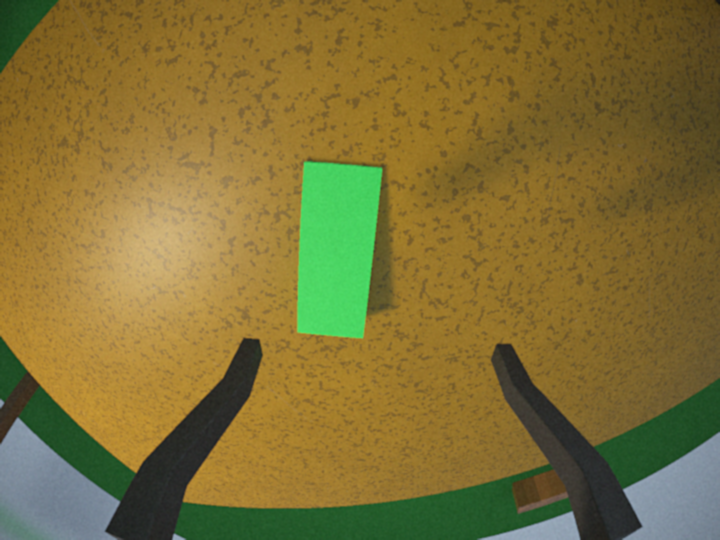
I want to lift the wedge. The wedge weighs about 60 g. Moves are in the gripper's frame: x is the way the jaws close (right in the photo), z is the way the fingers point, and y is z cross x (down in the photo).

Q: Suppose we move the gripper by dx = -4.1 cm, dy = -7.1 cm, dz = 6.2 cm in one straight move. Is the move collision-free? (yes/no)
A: yes

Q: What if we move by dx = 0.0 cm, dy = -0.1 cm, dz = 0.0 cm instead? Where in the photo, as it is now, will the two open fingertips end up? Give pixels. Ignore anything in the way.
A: (261, 346) and (493, 350)

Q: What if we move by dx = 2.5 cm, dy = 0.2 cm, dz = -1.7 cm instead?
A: (311, 382) and (549, 378)

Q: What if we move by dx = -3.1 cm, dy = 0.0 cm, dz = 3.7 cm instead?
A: (225, 297) and (419, 304)

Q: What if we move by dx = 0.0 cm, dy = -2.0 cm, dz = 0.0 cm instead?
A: (254, 313) and (504, 319)
